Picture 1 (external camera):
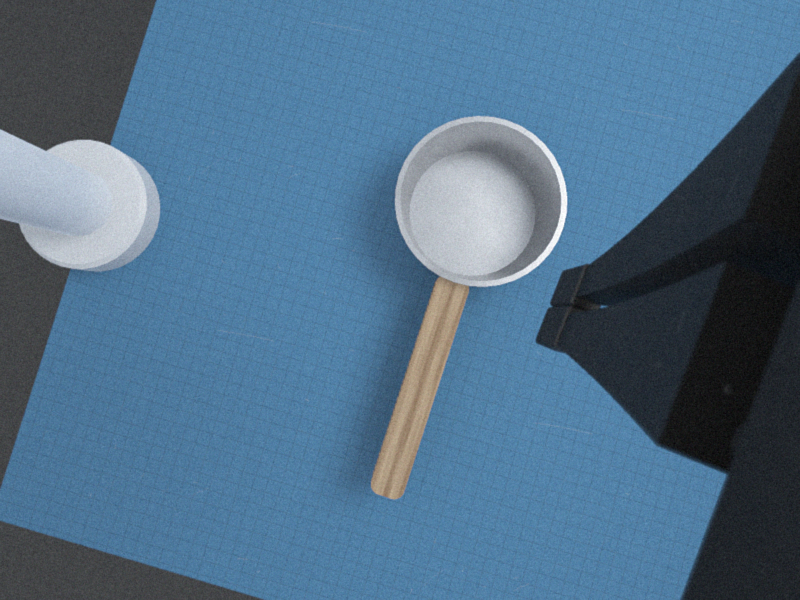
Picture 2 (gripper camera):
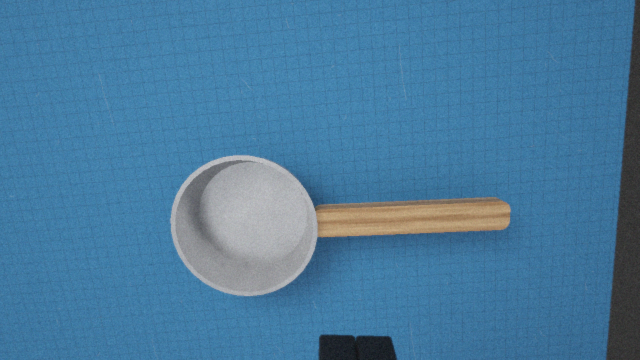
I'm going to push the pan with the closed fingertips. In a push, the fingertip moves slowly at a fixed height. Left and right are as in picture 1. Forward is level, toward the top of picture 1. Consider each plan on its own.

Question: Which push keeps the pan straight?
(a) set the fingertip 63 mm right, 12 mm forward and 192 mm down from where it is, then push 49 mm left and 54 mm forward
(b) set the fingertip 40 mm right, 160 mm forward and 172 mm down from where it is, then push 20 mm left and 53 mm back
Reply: (b)

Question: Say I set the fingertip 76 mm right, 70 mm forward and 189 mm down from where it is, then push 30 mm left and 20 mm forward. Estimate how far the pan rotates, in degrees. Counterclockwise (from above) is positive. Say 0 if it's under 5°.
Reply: 19

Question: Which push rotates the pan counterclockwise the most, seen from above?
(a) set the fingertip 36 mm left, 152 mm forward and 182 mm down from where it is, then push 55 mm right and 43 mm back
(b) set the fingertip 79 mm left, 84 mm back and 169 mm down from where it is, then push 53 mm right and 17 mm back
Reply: (b)

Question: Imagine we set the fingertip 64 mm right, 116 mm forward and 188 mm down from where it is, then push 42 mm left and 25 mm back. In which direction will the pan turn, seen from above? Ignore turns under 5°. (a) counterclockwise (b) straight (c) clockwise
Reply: a

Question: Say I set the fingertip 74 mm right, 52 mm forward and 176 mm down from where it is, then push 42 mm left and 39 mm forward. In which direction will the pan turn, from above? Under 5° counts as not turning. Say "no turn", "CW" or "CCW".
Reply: CCW

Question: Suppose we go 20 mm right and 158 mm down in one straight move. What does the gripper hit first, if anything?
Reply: Nothing
